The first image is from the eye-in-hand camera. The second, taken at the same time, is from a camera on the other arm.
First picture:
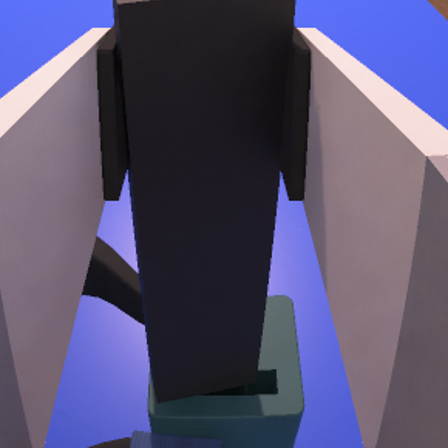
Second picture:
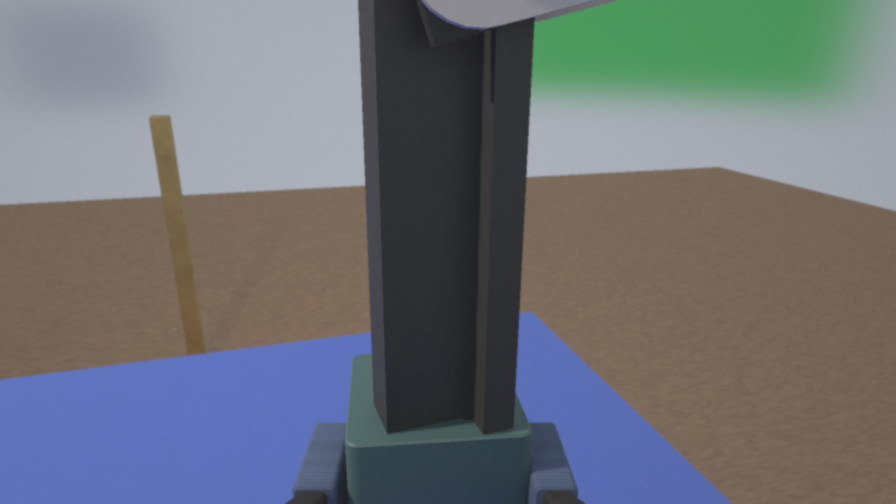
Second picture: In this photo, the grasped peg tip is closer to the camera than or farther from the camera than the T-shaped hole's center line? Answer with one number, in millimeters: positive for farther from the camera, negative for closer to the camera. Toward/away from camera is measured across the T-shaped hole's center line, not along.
-7
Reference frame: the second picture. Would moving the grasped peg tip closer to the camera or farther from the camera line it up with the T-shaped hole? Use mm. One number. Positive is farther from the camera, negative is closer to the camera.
7
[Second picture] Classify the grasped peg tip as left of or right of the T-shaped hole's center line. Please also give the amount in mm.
right, 1 mm
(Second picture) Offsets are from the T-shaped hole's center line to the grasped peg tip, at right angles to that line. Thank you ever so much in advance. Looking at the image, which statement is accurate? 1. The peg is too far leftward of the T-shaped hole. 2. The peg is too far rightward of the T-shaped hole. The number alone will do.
2
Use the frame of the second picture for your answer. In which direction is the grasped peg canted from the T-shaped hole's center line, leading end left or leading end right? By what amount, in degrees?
0°
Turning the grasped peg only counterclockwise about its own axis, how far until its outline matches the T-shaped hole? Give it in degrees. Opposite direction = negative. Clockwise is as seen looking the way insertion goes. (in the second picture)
-14
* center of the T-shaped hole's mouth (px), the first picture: (225, 353)
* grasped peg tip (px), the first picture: (195, 353)
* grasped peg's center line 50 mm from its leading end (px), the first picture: (192, 221)
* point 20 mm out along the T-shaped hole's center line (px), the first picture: (227, 309)
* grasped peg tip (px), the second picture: (435, 407)
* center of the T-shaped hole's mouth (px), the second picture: (432, 388)
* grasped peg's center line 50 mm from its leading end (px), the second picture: (435, 167)
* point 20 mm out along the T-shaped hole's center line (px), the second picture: (432, 305)
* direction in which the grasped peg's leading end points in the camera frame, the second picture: [0.00, 0.95, 0.30]
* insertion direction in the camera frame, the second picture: [0.00, 0.95, 0.30]
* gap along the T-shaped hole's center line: 0 mm
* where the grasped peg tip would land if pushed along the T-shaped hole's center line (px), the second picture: (435, 407)
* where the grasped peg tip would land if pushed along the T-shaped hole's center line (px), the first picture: (195, 353)
